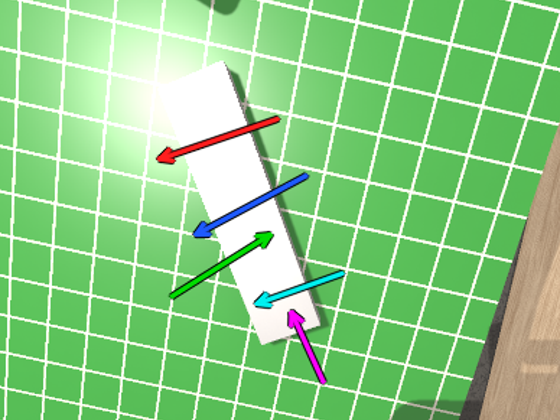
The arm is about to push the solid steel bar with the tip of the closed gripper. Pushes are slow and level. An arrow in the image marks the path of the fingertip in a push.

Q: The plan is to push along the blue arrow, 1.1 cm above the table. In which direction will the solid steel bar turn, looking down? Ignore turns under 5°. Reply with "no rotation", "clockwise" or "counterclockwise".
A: counterclockwise
